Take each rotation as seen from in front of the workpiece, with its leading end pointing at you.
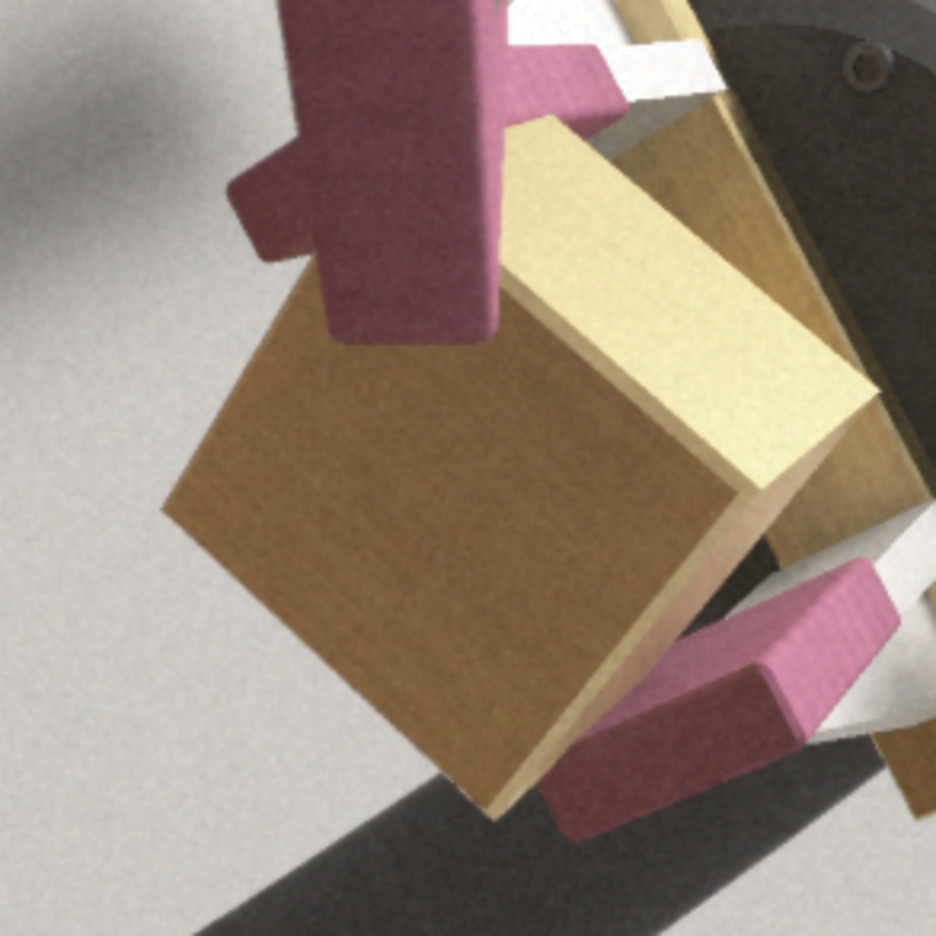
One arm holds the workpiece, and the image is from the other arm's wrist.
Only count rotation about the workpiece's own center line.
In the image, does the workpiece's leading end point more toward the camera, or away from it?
Toward
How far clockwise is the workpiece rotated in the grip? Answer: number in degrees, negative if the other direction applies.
-23
